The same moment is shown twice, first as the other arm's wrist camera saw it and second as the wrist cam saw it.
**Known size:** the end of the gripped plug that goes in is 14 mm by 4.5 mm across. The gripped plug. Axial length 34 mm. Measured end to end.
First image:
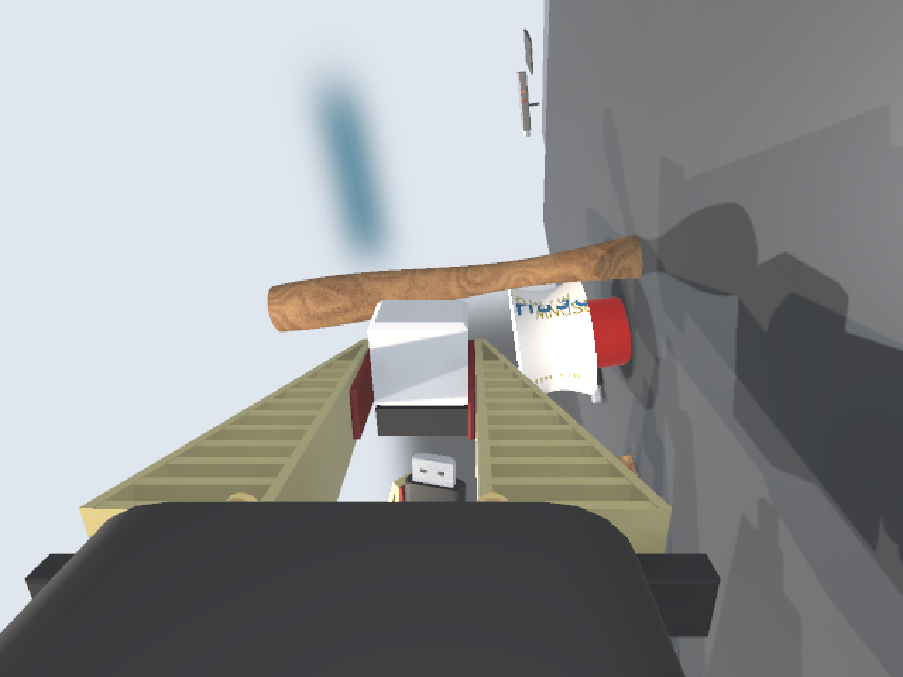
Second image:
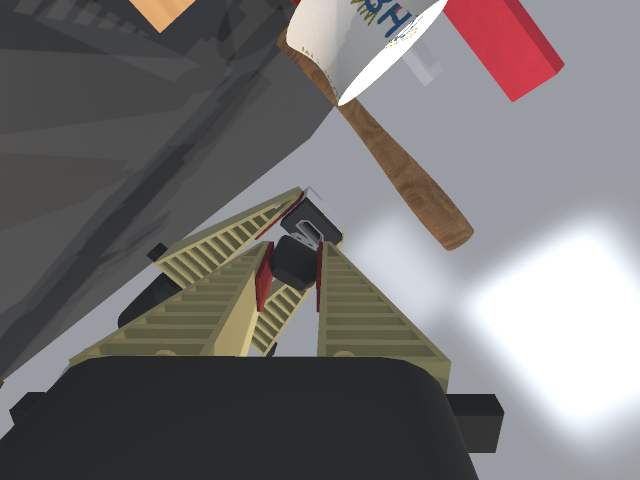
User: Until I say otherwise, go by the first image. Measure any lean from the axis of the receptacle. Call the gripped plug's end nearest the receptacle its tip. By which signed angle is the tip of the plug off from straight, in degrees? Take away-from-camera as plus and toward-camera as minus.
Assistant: +8°
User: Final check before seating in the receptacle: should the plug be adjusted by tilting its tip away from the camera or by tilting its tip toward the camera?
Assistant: It should be adjusted by tilting its tip 8° toward the camera.
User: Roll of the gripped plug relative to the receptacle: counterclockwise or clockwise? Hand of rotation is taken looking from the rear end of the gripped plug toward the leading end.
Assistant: counterclockwise
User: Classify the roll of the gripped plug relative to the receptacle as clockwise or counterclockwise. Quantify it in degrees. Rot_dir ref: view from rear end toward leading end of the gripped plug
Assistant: 16 degrees counterclockwise
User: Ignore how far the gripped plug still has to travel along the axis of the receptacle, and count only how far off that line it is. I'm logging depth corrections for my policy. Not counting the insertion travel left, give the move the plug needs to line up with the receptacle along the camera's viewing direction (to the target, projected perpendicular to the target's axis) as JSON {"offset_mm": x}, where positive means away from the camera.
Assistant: {"offset_mm": 1.8}
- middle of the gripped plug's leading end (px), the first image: (434,457)
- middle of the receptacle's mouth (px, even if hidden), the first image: (425,418)
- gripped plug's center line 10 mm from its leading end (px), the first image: (435,483)
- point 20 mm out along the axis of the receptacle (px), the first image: (427,467)
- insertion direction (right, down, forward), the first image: [0.00, -0.88, -0.47]
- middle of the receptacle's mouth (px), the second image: (311,232)
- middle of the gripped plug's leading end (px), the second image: (303,241)
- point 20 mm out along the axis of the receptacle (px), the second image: (309,246)
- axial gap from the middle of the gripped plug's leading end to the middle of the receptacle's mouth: 14.5 mm
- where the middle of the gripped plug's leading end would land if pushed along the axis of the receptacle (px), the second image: (305,230)
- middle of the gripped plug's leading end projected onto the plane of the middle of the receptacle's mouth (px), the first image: (433,421)
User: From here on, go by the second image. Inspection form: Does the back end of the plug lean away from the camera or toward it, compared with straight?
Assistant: The back end leans 6° away from the camera.
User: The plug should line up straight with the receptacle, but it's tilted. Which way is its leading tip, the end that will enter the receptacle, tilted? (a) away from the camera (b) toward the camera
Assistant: b
